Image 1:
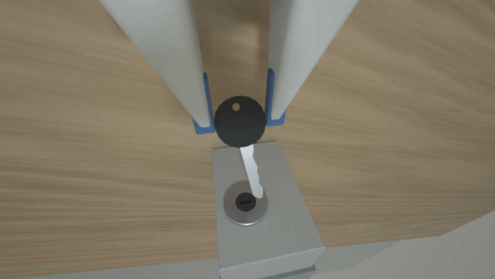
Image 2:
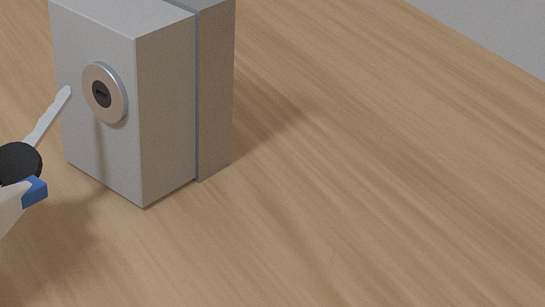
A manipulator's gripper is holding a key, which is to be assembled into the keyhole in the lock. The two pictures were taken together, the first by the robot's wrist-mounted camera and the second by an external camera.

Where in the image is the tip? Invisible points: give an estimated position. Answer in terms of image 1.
x=260, y=196

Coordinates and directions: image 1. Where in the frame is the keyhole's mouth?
x=245, y=201

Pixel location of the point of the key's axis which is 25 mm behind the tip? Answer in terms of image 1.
x=249, y=157

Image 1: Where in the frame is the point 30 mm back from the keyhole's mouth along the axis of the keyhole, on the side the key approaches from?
x=245, y=172

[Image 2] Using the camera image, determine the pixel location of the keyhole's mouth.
x=101, y=94

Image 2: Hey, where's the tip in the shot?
x=69, y=87

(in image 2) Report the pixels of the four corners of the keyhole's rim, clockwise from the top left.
x=95, y=88, x=107, y=94, x=107, y=99, x=96, y=93

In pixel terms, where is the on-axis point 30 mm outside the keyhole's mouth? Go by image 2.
x=46, y=118

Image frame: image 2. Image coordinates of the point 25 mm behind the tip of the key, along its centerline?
x=37, y=132

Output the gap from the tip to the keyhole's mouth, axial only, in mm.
11.5

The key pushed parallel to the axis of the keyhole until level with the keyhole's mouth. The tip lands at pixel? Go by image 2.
x=89, y=78

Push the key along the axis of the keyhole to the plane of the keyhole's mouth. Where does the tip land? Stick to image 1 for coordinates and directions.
x=259, y=206

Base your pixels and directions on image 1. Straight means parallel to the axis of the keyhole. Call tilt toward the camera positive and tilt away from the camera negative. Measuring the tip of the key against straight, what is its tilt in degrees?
+28°

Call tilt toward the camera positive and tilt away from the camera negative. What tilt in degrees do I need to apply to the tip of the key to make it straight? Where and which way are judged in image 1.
-28°

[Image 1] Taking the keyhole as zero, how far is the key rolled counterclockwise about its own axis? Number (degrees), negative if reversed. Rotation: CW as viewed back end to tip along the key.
0

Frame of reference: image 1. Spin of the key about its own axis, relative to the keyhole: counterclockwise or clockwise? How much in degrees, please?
0°

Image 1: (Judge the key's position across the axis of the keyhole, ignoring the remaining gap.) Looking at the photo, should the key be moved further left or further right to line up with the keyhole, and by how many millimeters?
Further left, 8.7 mm

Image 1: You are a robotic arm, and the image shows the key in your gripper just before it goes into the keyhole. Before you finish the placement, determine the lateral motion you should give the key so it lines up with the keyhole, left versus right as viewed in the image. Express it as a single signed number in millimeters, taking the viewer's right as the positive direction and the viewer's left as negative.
-8.7 mm

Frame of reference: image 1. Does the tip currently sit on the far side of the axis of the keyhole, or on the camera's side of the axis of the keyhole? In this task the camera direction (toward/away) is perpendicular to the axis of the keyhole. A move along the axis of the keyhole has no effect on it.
Camera's side

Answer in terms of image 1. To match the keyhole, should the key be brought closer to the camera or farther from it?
Farther

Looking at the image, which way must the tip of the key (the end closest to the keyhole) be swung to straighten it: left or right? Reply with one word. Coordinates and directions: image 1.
left

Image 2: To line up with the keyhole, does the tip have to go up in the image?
No

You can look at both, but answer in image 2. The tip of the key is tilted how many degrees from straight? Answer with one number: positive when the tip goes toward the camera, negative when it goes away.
+10°

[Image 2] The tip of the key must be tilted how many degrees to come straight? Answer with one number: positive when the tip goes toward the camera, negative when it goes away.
-10°

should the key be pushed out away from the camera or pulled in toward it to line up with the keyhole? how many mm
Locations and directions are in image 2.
pulled in toward the camera, 3.5 mm
